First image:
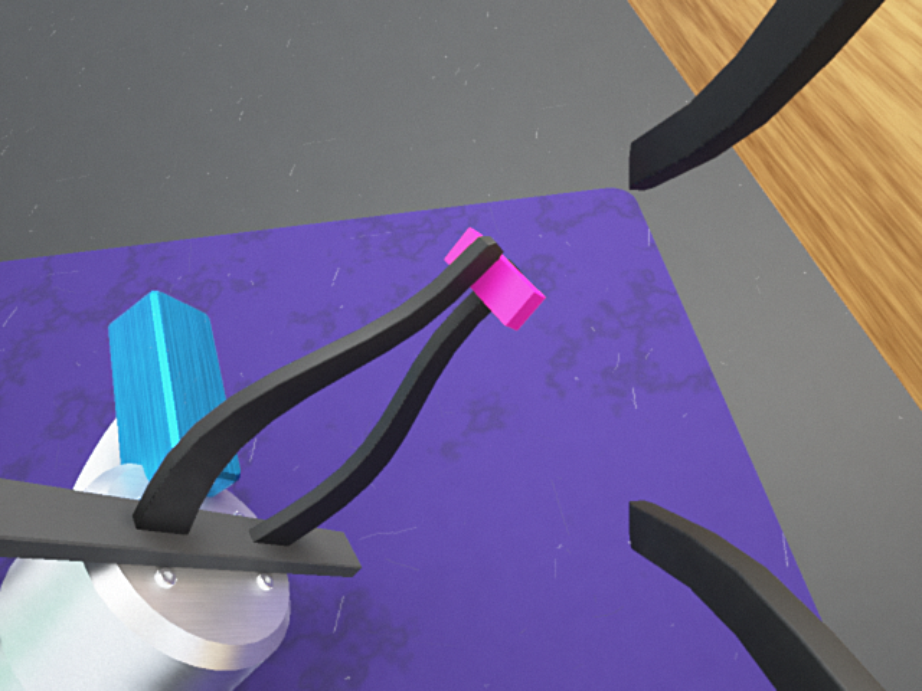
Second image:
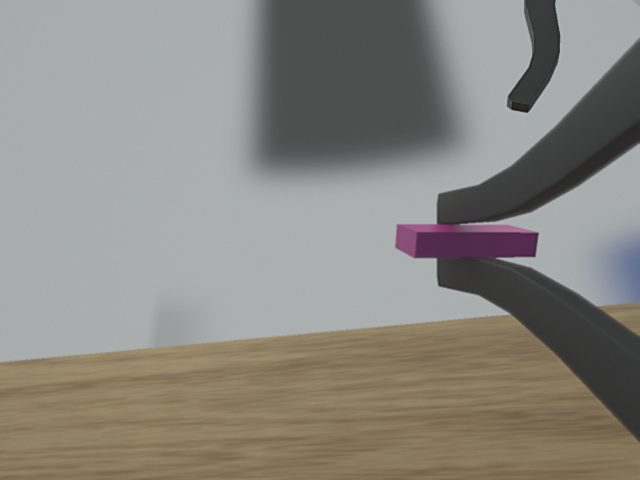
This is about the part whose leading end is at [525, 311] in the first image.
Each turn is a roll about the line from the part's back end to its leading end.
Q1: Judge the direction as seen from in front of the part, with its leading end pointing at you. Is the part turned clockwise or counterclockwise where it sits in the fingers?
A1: counterclockwise
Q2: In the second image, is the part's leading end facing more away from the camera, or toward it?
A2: away
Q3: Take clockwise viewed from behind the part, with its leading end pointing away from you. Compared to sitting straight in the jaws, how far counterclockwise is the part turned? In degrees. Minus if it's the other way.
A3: -11
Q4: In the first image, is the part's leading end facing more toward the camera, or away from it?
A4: toward
